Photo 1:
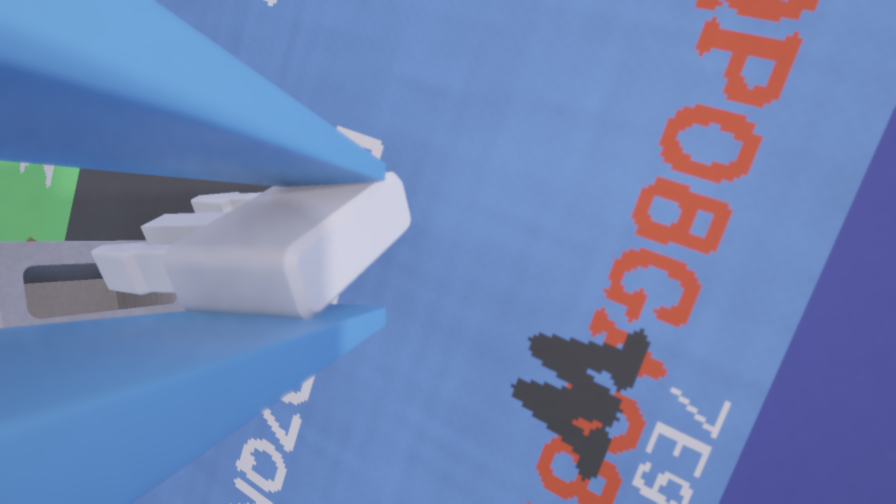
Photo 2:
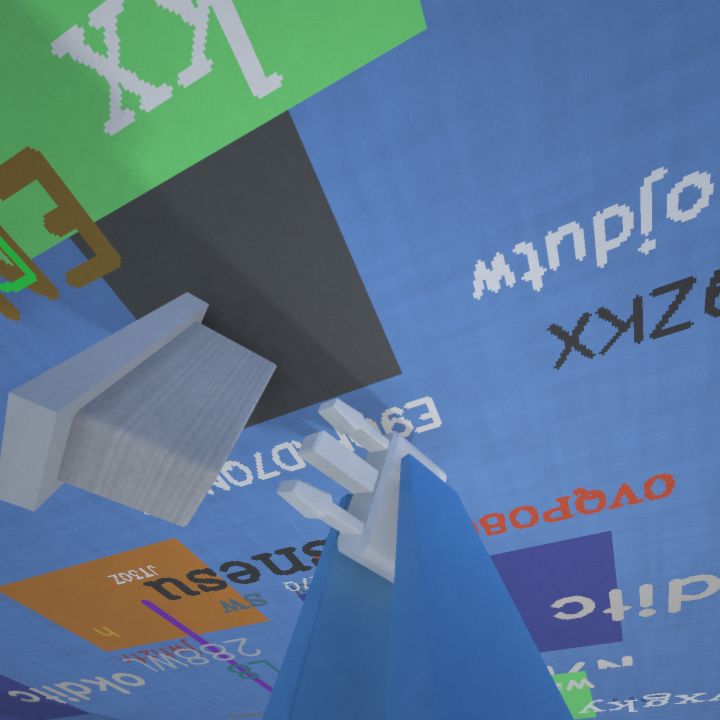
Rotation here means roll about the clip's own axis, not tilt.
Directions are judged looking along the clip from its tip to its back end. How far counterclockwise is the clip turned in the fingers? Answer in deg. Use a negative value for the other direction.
-26
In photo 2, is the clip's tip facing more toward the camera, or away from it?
toward
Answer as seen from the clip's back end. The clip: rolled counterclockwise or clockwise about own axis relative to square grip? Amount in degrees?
counterclockwise, 26 deg
